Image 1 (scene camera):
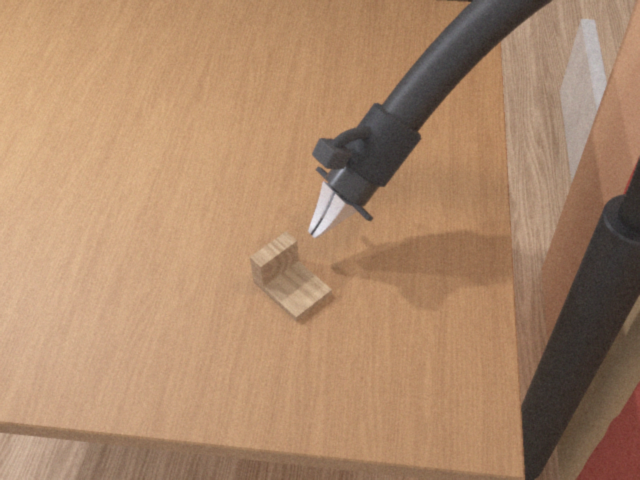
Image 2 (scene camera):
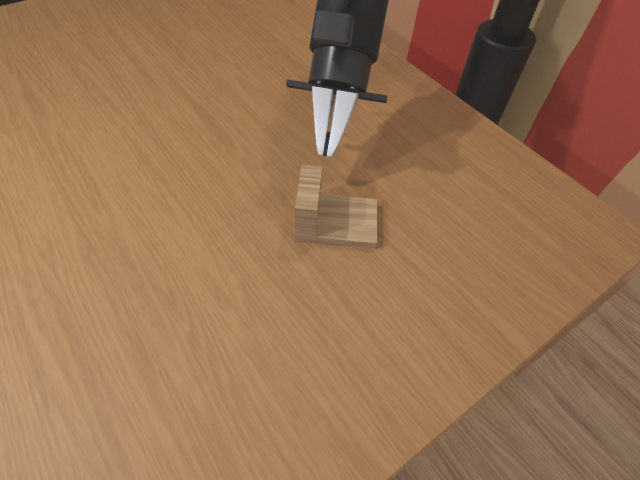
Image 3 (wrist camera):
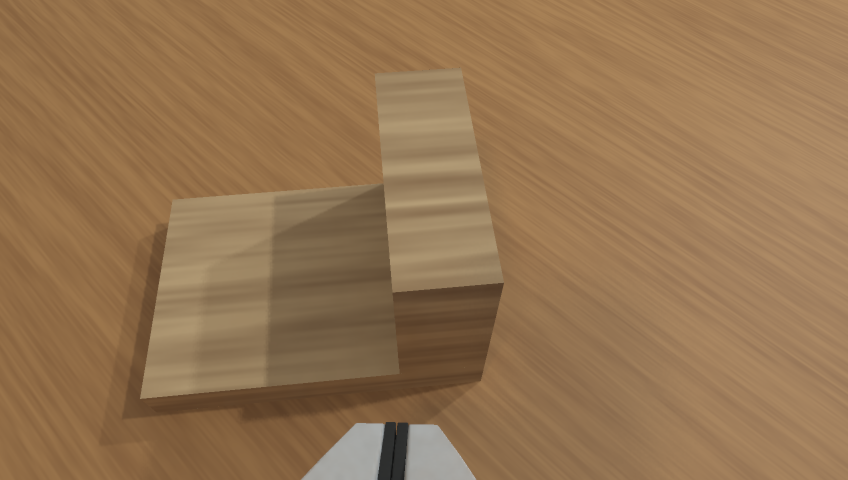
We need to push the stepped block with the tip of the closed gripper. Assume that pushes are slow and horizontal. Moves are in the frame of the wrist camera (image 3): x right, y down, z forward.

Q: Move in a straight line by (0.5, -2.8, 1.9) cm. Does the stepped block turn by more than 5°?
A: Yes.
